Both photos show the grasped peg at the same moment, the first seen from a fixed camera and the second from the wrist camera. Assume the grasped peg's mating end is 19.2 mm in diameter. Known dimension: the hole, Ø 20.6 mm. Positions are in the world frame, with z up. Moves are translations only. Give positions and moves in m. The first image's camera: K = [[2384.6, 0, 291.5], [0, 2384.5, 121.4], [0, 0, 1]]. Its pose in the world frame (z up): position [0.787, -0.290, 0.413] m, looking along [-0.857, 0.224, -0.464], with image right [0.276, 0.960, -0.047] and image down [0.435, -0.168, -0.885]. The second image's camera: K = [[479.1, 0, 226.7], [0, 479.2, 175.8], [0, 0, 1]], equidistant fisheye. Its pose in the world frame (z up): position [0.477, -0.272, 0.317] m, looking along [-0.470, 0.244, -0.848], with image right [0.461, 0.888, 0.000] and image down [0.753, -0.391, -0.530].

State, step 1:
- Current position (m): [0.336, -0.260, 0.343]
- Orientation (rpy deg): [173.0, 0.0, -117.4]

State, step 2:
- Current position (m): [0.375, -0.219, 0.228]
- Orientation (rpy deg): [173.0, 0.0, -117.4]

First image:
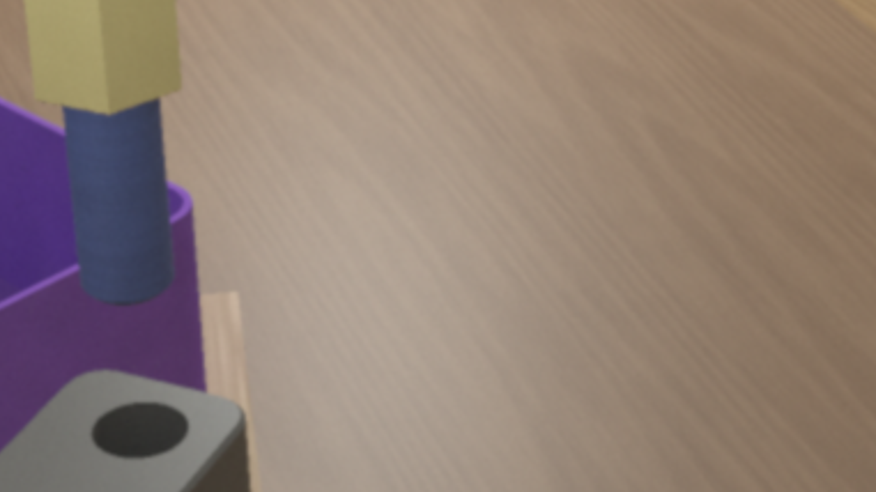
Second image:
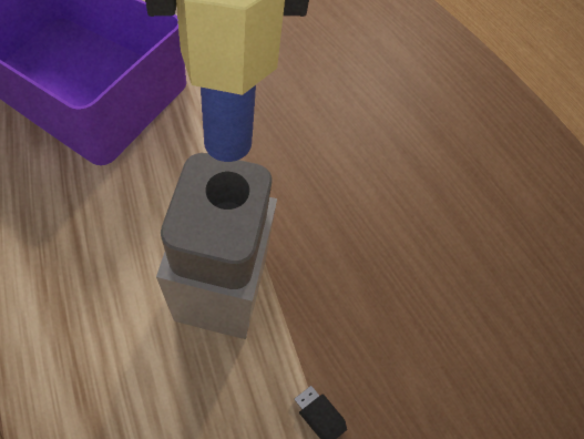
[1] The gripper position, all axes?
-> [0.375, -0.219, 0.228]
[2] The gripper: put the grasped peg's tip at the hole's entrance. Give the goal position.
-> [0.376, -0.219, 0.193]
